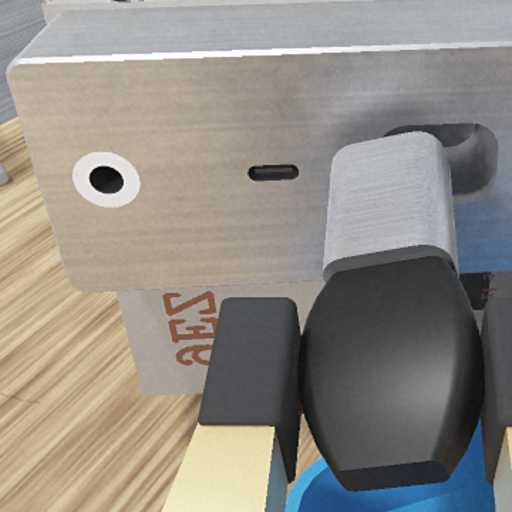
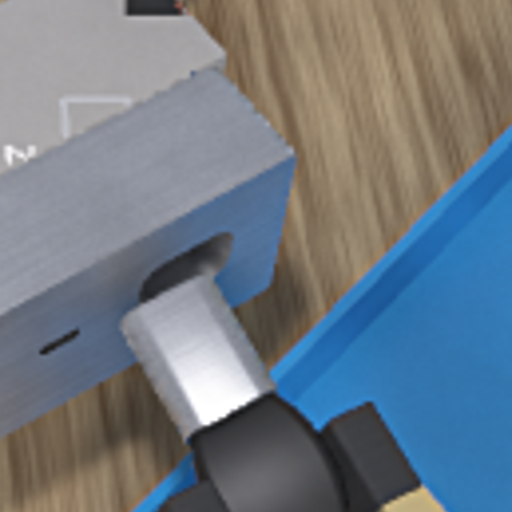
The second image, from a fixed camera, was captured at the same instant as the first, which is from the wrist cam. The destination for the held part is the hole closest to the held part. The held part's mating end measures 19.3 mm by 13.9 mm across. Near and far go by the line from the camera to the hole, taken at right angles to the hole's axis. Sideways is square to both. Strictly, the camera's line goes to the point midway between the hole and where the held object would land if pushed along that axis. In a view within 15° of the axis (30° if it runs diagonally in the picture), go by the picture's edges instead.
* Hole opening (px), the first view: (436, 165)
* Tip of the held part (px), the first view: (391, 165)
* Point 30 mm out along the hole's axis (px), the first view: (463, 271)
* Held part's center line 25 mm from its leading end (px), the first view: (391, 284)
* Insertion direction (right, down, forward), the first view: [-0.06, -0.51, 0.86]
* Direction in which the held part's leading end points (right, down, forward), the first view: [0.01, -0.70, 0.71]
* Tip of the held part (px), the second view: (164, 301)
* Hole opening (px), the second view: (185, 273)
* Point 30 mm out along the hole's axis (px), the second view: (285, 392)
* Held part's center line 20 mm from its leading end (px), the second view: (220, 395)
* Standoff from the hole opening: 4.2 mm
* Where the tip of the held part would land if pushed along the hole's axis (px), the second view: (151, 284)
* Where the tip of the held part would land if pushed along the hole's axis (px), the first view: (389, 153)
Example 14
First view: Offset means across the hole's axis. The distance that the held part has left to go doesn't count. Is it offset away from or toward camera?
Toward
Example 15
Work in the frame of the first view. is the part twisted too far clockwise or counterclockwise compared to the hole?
counterclockwise
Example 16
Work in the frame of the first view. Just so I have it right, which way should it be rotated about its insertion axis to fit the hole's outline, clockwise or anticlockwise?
Clockwise
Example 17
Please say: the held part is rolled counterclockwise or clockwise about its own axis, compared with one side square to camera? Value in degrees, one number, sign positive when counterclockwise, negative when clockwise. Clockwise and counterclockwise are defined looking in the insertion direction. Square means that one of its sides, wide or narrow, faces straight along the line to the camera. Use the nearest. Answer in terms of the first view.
15
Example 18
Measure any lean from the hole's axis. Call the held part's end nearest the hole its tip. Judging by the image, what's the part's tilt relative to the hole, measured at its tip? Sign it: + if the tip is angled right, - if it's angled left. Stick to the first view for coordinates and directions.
6°
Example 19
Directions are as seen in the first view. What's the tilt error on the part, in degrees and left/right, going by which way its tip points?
6° right
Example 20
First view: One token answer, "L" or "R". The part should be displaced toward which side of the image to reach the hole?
R
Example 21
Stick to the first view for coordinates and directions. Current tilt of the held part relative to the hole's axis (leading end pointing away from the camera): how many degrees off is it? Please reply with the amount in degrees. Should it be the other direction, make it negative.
-13
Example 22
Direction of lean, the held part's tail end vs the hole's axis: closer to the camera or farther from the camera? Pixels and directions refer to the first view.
Farther
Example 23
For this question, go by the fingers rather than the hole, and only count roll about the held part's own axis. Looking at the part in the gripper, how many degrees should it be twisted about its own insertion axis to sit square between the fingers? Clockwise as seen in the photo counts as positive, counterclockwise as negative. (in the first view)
15°
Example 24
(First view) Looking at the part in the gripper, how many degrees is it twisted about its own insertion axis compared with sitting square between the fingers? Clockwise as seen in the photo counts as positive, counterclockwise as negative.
-15°
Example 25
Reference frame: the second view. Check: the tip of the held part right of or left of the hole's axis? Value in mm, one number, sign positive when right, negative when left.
-6.5
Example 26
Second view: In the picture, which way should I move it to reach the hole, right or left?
right
